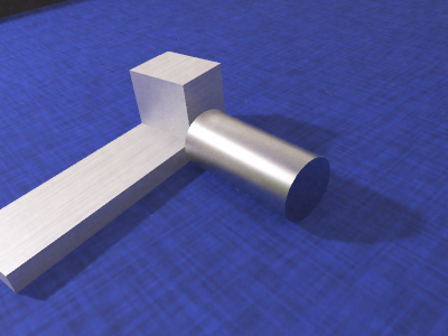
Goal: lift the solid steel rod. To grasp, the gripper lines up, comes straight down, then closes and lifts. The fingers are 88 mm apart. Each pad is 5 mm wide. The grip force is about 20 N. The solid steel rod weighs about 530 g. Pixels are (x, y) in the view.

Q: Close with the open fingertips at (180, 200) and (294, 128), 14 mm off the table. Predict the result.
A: It's held firmly, and lifts cleanly.
